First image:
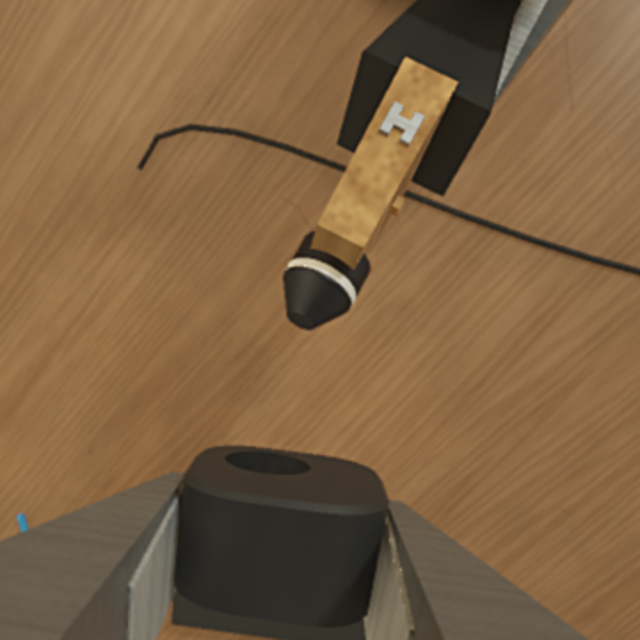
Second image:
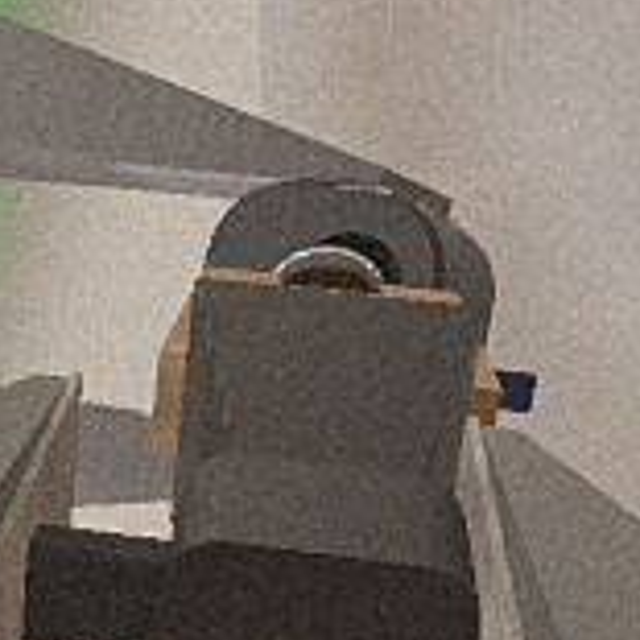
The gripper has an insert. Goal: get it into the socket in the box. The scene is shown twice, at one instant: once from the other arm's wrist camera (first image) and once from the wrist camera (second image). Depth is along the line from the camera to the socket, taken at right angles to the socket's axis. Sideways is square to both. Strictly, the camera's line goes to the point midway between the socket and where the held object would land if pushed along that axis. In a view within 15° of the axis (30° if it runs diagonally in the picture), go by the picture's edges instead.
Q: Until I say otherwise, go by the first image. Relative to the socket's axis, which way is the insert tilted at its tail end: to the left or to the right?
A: right

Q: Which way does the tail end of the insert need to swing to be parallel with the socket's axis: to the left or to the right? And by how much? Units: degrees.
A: left, 21 degrees

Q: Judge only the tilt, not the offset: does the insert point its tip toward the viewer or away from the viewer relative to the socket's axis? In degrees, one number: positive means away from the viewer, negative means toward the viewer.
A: -28

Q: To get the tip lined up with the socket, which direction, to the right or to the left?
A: left

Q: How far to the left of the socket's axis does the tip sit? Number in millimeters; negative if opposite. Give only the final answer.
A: -2.0

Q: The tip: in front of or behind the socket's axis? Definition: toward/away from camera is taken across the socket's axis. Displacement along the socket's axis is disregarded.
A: behind

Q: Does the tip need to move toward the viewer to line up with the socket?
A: yes

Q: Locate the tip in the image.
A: (300, 321)

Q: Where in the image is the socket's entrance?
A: (267, 462)

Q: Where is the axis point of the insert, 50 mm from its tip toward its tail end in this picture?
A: (456, 39)

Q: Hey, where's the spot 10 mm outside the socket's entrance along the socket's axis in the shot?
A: (276, 392)

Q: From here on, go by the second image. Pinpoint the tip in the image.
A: (326, 291)

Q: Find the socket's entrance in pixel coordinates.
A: (345, 291)

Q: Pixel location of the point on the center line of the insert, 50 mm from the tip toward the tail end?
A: (317, 513)

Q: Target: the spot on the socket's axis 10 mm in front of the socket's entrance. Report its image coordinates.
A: (304, 276)

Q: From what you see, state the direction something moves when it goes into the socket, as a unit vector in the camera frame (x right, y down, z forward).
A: [0.56, 0.06, 0.82]

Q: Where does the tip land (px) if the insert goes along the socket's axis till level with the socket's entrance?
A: (406, 319)

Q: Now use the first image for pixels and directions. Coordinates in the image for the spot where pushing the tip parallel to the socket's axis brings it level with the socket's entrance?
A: (282, 452)

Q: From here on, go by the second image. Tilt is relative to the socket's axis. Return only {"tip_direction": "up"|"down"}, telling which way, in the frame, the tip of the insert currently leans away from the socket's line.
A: {"tip_direction": "up"}

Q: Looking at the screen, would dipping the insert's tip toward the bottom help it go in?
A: Yes
